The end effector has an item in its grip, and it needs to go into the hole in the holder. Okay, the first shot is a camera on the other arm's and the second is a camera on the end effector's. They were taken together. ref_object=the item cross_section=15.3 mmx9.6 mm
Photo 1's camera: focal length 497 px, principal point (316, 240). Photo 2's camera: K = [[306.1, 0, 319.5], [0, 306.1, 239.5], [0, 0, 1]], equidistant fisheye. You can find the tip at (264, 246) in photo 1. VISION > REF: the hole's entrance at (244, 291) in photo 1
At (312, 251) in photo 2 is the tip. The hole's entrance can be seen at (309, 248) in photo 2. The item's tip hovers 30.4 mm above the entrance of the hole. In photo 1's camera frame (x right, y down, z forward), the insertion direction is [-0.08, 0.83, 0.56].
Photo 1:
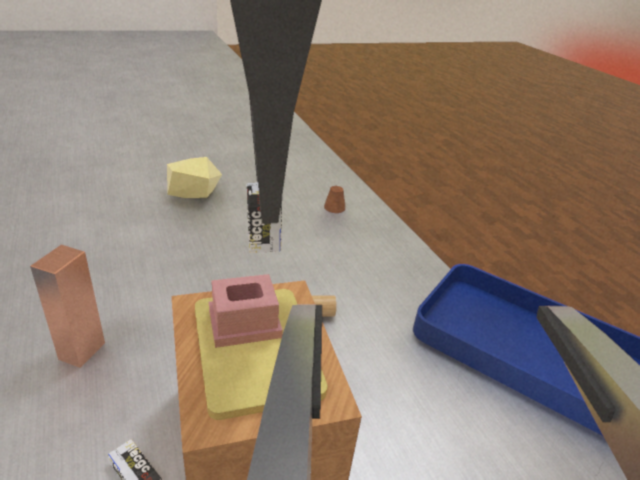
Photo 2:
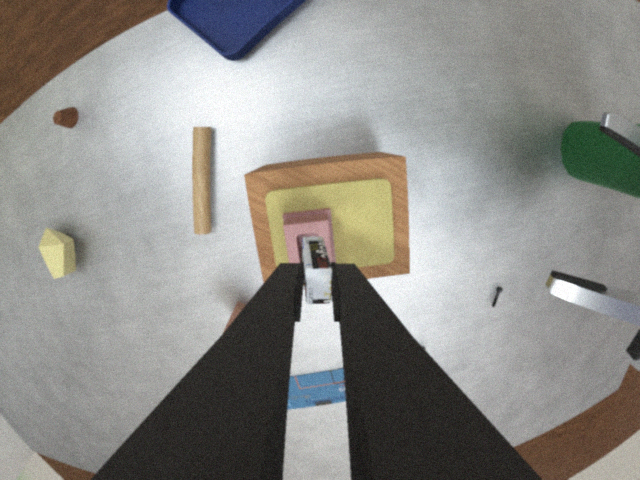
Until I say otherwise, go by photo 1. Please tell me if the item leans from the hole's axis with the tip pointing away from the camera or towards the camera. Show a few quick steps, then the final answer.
If it were straight, the item would be seen about 55° from end-on
It's seen about 50° from end-on
Its rear end leans 55 - 50 = 5° towards the camera, so its tip points away from the camera
Answer: away

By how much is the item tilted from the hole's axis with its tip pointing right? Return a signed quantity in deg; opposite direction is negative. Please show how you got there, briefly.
Tip at (264, 246)
10 mm back along its center line: (264, 229)
If it were straight, that would be at (265, 228)
The difference has a component of 0.6 px left
At about 2.13 px/mm, that's 0.6 / 2.13 = 0.3 mm
Its rear end leans asin(0.3 / 10) = 2° that way, so its tip points right
Answer: 2

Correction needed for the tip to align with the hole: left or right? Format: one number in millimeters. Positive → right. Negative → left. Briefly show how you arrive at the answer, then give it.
Tip at (264, 246), hole at (244, 291)
Gap along the axis ≈ 30.4 mm
Pushed straight in, it lands at (263, 294)
Its miss has a component of 18.9 px right
Scale that way ≈ 1.95 px/mm
Offset = 18.9 / 1.95 = 9.7 mm
Answer: -9.7

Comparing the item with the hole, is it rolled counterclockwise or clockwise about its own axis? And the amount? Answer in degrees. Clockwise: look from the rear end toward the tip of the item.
clockwise, 7 degrees

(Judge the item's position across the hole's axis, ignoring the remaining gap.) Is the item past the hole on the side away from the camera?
No

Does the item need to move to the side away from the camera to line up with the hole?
Yes

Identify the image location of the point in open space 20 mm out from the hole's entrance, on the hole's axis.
(244, 260)

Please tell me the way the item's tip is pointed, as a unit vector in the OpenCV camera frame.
[-0.06, 0.78, 0.63]

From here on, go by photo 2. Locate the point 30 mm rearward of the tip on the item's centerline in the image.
(317, 282)

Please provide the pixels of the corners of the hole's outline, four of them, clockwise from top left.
(295, 234), (318, 232), (322, 262), (300, 264)

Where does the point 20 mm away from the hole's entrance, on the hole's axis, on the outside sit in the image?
(307, 262)

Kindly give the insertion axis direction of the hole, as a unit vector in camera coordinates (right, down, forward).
[0.00, -0.31, 0.95]

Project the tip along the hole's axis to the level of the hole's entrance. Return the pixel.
(313, 232)

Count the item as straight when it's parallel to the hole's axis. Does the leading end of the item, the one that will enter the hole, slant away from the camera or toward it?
toward

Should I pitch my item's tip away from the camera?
Yes.

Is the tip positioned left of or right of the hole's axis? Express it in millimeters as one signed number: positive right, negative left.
2.1

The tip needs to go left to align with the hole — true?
yes
